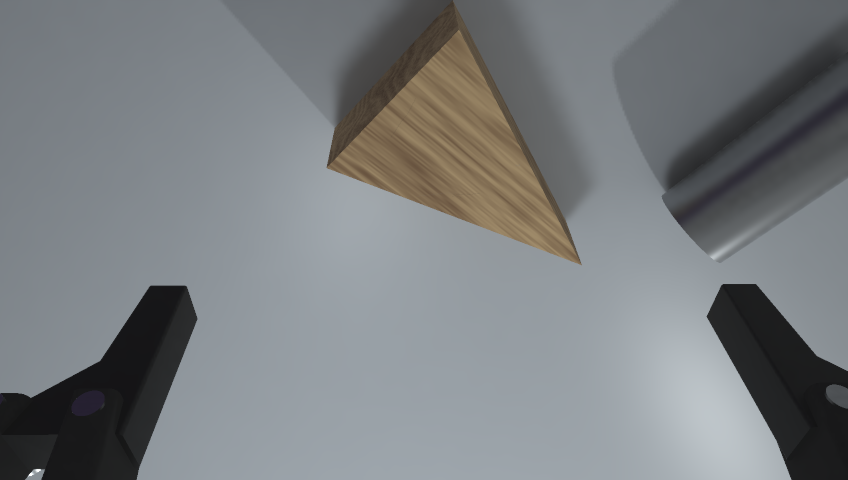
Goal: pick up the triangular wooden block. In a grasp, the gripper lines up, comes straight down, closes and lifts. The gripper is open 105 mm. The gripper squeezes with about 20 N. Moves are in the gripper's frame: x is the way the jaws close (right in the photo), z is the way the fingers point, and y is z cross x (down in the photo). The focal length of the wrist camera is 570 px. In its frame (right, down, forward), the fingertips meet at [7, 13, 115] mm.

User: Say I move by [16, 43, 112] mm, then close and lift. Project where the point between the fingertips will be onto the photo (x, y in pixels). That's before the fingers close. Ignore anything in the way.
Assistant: [471, 178]

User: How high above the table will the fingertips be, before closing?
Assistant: 43 mm

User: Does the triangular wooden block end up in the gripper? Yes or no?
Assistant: No

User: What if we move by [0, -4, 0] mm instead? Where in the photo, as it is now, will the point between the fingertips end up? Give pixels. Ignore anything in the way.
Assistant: [457, 288]

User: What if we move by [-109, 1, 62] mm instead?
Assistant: [53, 148]
